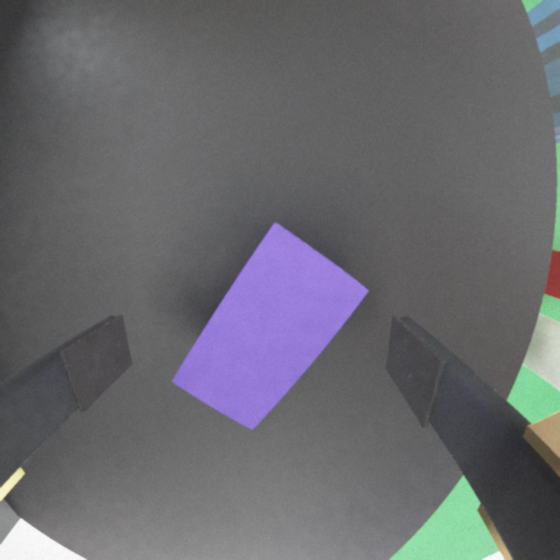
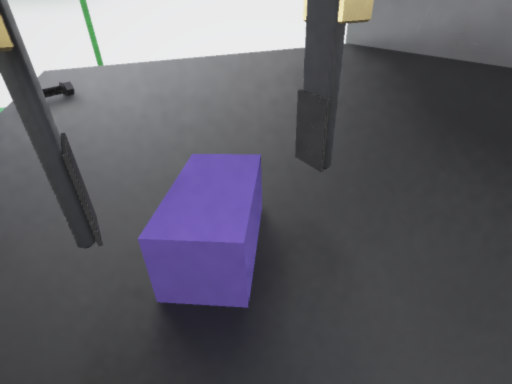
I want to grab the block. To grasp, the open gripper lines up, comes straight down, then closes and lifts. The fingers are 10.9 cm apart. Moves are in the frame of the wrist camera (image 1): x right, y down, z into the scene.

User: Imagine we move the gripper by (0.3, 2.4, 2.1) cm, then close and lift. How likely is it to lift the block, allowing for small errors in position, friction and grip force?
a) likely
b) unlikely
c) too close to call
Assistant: c

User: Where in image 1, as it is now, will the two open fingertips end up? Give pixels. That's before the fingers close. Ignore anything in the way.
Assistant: (157, 378) and (374, 381)

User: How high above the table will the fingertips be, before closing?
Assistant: 1.3 cm

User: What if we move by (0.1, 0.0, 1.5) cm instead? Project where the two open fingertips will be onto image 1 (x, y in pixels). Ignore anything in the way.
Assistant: (144, 334) and (377, 335)
